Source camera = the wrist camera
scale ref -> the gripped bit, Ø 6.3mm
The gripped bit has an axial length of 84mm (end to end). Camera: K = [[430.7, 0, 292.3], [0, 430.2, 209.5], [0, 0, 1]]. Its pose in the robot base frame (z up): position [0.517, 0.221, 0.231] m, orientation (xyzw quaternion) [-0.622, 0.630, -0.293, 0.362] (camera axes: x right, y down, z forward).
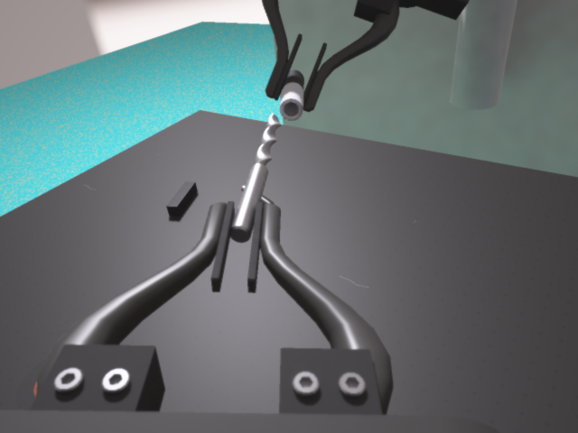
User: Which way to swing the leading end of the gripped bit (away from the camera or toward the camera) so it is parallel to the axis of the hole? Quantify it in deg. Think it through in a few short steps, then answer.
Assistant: If it were straight, the gripped bit would be seen about 23° from end-on
It's seen about 24° from end-on
Its back end leans 24 - 23 = 1° away from the camera, so its leading end points toward the camera
Answer: 1° away
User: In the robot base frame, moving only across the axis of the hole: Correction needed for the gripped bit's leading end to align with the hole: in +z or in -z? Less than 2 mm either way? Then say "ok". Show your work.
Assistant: Move right ≈ 6.2 mm, along [0.00, -0.97, -0.23]
Move away from the camera ≈ -5.3 mm, along [-0.01, 0.23, -0.97]
z: 6.2 × -0.23 + -5.3 × -0.97 = 3.7 mm
Answer: +z
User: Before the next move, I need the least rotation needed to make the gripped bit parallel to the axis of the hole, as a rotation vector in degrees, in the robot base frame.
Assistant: [0, 0, 3]
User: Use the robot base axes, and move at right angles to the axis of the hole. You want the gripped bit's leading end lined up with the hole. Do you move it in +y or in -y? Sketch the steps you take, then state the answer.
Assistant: Move right ≈ 6.2 mm, along [0.00, -0.97, -0.23]
Move away from the camera ≈ -5.3 mm, along [-0.01, 0.23, -0.97]
y: 6.2 × -0.97 + -5.3 × 0.23 = -7.2 mm
Answer: -y
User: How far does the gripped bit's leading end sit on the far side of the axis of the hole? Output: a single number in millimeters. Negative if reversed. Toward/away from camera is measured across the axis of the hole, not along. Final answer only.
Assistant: 5.3
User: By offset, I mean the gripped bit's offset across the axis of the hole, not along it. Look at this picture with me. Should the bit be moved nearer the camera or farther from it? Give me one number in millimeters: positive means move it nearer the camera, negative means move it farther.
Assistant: +5.3 mm
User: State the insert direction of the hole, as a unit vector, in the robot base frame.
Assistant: [1.00, 0.00, -0.01]
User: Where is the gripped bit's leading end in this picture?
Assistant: (275, 119)
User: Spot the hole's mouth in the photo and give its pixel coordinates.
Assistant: (291, 110)
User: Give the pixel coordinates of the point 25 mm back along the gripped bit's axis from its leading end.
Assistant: (267, 144)
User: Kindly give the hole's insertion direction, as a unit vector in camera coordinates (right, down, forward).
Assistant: [0.04, -0.57, 0.82]
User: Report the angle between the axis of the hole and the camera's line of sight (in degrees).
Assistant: 21
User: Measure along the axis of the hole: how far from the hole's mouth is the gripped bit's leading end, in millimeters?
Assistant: 0.6 mm
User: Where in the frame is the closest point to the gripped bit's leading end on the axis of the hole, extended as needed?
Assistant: (291, 110)
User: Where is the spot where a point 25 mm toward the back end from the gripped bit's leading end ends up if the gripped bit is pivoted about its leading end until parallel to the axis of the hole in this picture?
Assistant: (271, 144)
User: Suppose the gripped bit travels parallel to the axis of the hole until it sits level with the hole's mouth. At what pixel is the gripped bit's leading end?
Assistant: (275, 119)
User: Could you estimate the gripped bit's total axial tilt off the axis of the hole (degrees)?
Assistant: 3
